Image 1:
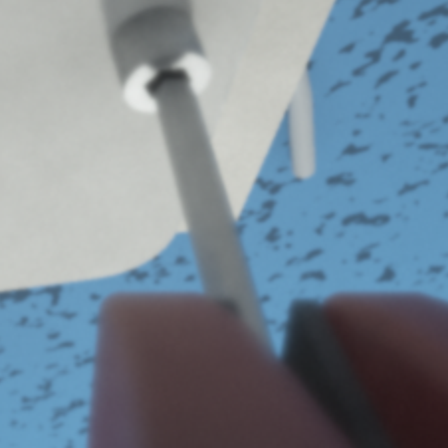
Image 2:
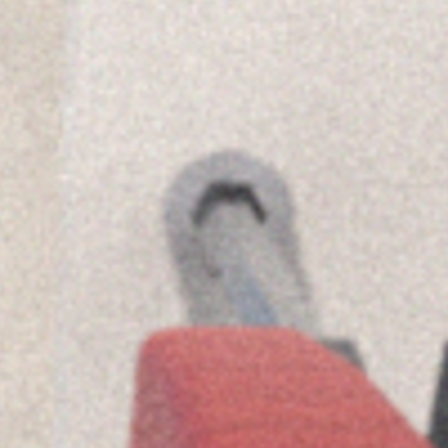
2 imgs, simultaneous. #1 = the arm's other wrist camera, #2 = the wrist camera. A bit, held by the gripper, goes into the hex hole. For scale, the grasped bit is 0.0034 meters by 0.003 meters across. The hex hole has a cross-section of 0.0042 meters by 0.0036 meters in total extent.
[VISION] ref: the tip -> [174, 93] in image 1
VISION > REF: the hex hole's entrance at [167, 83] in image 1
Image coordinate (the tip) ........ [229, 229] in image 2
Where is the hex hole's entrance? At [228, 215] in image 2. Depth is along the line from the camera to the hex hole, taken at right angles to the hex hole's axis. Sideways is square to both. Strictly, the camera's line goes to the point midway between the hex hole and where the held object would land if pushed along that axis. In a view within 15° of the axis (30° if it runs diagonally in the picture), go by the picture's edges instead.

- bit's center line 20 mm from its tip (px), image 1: [220, 256]
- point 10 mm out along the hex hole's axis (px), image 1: [201, 182]
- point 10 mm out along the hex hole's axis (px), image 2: [233, 221]
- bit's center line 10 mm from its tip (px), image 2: [266, 298]
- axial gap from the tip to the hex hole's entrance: 1.6 mm
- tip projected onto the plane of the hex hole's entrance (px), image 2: [228, 228]
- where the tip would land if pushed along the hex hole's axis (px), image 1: [168, 77]

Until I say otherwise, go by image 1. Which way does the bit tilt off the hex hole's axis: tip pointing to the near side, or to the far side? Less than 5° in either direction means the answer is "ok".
far side

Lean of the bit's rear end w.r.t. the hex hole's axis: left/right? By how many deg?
left, 2°

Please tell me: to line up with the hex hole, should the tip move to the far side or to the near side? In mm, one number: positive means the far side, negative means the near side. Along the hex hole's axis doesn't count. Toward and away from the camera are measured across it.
0.7

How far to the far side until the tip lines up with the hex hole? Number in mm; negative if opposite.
0.7

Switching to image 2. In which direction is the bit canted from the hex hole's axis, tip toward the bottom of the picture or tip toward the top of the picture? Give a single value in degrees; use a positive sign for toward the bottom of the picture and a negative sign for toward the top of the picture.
-18

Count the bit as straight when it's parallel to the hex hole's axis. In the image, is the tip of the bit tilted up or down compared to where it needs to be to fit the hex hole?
up
